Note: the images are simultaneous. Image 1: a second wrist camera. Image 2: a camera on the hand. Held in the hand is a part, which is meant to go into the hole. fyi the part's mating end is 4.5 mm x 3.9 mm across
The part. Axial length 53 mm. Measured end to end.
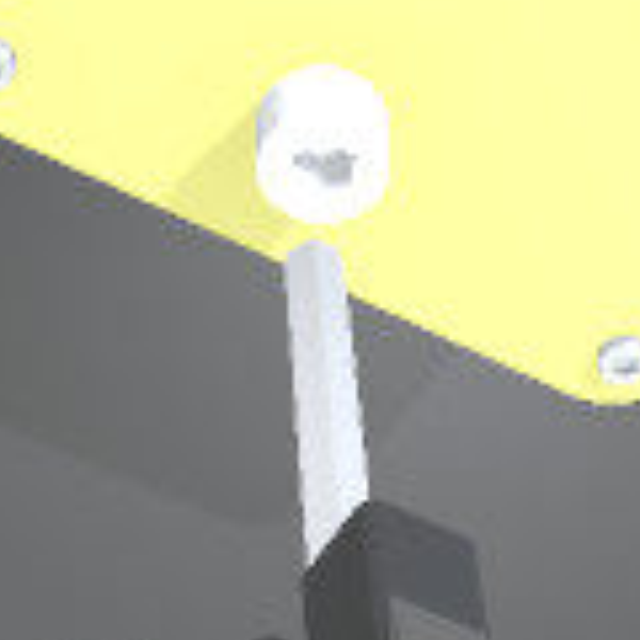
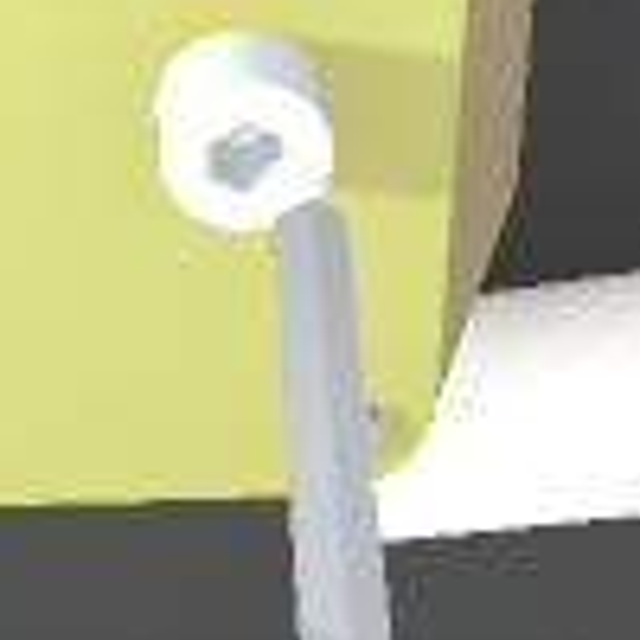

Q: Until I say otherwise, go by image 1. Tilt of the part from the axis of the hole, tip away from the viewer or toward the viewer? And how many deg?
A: 2° away
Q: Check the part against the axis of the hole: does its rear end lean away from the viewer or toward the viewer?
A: Toward
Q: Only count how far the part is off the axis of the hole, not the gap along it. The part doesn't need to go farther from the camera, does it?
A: No, it doesn't.
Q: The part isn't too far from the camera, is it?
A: Yes, it is.
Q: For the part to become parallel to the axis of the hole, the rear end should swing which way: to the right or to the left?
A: Left
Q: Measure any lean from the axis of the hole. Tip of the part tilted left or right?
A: Left
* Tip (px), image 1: x=313, y=262
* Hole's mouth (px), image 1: x=323, y=171
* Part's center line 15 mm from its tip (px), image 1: x=325, y=392
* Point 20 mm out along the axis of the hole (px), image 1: x=332, y=346
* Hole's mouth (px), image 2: x=249, y=162
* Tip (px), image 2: x=309, y=229
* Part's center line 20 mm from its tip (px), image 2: x=329, y=459
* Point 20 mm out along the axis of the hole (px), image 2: x=282, y=376
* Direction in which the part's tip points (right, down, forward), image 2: [0.00, -0.58, 0.81]
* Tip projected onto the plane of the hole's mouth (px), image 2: x=296, y=154
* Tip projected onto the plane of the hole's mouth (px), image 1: x=311, y=200
